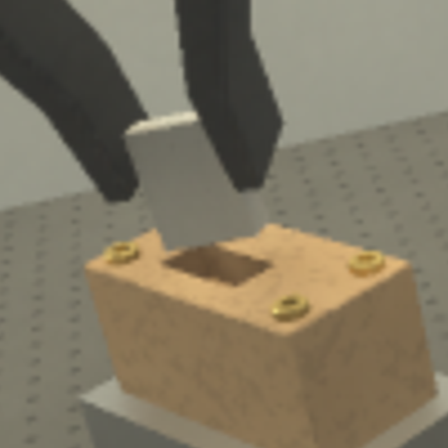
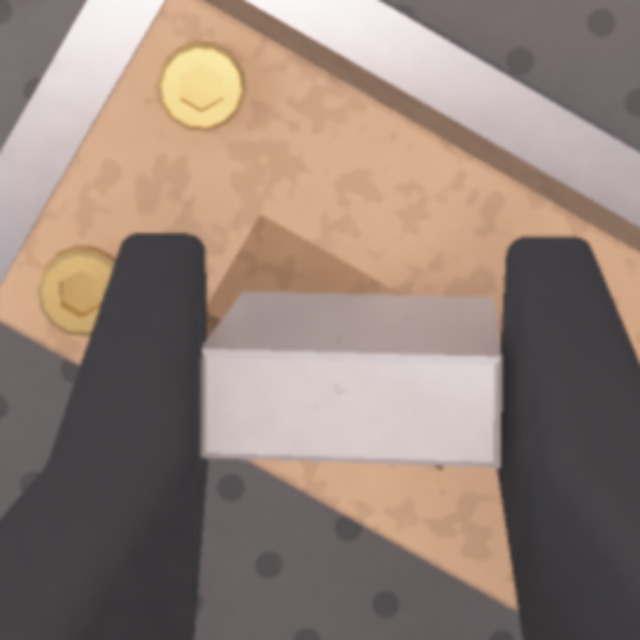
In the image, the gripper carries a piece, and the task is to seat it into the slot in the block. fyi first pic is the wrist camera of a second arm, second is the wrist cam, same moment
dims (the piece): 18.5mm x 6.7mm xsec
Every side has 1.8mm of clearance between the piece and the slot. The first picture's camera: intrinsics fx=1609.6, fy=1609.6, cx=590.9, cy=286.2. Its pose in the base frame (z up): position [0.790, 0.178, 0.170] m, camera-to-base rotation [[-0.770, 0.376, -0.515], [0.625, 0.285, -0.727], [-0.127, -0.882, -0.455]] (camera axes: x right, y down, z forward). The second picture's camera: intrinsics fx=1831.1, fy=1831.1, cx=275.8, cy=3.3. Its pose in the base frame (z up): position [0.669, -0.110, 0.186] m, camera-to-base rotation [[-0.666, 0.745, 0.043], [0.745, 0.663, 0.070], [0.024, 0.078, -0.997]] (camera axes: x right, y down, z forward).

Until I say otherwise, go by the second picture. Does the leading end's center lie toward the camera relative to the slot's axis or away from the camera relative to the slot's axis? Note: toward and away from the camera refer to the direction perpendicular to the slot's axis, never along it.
toward

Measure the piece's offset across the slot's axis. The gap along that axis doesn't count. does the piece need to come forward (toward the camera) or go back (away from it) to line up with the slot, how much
back, 1.2 mm

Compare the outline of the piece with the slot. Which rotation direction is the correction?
Clockwise

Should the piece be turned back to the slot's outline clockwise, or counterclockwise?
clockwise

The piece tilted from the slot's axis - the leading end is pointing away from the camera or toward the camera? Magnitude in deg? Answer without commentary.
away, 6 degrees

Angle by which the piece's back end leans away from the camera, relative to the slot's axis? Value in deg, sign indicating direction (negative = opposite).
-6

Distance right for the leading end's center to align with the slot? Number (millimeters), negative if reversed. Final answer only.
-1.2

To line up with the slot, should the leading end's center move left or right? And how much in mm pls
left, 1.2 mm

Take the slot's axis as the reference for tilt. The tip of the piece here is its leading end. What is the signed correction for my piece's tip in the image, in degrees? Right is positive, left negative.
-6°

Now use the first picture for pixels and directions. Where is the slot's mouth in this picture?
[216, 264]

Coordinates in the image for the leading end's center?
[218, 238]

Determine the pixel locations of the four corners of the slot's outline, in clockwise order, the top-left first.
[157, 264], [201, 241], [277, 264], [233, 288]

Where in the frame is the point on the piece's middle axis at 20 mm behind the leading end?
[182, 135]

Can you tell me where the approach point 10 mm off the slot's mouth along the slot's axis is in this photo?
[203, 214]

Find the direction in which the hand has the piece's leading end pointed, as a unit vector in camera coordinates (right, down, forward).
[0.23, 0.90, 0.36]

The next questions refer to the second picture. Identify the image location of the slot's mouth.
[351, 343]

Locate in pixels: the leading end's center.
[367, 339]

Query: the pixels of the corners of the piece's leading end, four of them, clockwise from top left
[249, 296], [488, 302], [487, 382], [248, 375]

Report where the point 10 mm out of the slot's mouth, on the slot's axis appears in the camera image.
[360, 380]

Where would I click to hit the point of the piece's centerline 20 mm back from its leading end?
[351, 397]

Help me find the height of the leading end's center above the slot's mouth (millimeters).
4.5 mm

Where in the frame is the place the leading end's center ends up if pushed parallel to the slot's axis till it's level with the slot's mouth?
[363, 323]

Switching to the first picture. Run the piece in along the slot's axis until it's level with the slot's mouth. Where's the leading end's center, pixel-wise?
[224, 260]
